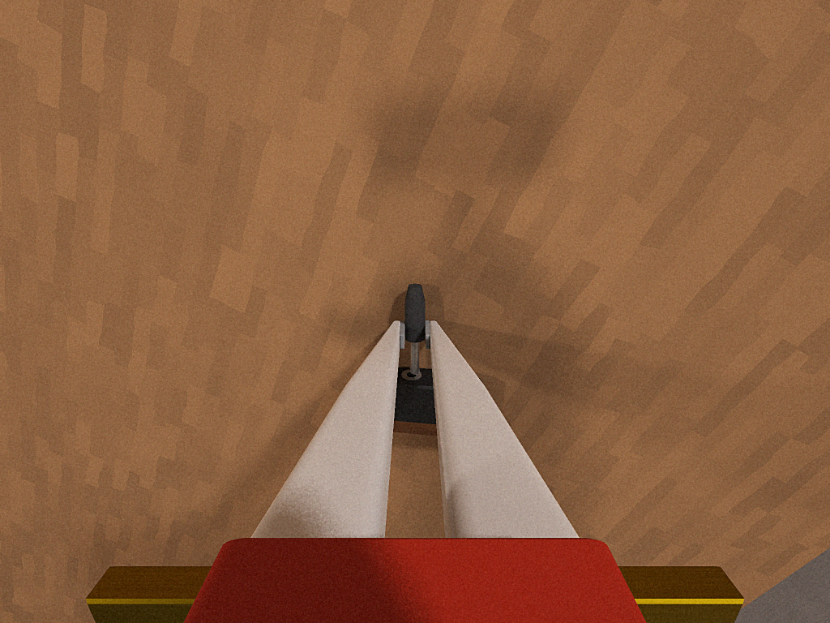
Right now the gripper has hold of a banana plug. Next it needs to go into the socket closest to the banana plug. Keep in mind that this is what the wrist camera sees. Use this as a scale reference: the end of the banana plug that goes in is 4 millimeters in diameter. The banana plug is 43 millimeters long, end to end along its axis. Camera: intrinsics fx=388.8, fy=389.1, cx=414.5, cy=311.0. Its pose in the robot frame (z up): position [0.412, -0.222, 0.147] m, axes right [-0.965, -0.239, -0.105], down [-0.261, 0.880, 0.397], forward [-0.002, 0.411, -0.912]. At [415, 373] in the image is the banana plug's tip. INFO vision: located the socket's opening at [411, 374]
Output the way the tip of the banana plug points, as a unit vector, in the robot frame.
[-0.24, 0.97, 0.05]
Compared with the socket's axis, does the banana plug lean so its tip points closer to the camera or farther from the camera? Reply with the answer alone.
Closer
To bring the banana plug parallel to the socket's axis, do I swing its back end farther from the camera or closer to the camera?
Closer
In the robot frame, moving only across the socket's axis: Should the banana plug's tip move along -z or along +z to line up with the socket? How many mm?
-z, 0.6 mm
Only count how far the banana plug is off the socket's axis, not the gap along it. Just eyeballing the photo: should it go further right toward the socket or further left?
It should go further left.
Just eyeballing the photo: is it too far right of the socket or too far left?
It's too far right.
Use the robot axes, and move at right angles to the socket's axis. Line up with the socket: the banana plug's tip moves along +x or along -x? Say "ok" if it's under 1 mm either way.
+x
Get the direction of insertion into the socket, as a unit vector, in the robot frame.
[-0.22, 0.98, 0.00]
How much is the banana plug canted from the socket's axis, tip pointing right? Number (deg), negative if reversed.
1
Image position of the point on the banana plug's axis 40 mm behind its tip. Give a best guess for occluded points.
[415, 292]
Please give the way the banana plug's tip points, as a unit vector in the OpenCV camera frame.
[0.00, 0.93, 0.36]
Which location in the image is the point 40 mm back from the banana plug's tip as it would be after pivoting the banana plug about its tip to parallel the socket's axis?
[417, 293]
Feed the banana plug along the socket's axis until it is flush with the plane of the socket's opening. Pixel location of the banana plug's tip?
[414, 375]
